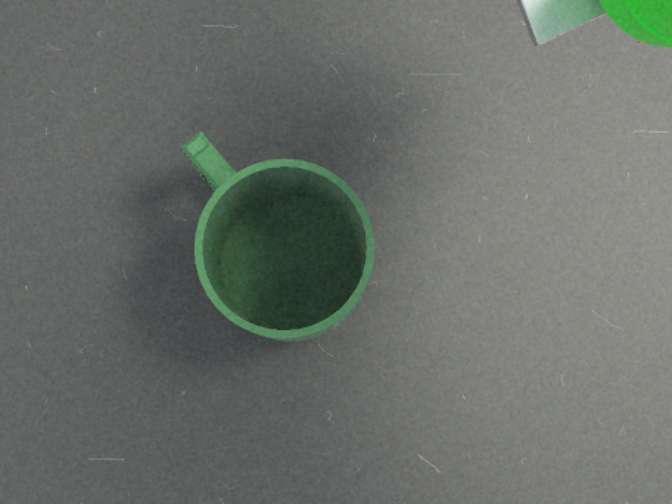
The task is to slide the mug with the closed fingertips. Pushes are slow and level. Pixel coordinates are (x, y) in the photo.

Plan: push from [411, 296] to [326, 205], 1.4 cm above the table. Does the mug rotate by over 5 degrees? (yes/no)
yes
